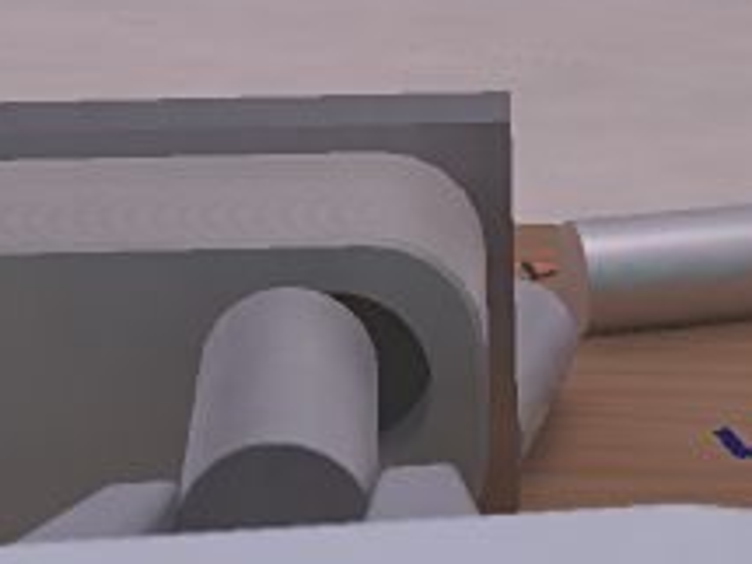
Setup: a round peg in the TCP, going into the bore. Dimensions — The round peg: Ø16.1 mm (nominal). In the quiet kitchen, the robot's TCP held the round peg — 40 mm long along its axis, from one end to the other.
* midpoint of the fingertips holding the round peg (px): (281, 496)
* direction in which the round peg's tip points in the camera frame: [-0.06, -0.25, 0.97]
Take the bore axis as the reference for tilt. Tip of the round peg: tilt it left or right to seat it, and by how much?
Right by 2.3°
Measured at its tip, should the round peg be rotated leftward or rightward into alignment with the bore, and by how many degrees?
Rightward, 2.3°
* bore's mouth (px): (334, 386)
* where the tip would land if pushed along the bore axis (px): (294, 347)
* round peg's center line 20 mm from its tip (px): (283, 448)
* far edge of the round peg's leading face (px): (274, 453)
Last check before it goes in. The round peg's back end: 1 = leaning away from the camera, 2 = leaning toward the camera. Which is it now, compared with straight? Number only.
1
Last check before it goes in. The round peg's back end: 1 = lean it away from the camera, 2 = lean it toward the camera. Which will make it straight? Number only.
2
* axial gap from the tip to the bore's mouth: 7.7 mm
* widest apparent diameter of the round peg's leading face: 177 px
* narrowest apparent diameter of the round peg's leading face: 167 px
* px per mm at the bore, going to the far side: 10.2
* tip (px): (289, 371)
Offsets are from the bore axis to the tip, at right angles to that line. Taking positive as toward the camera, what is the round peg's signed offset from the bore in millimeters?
+3.1 mm
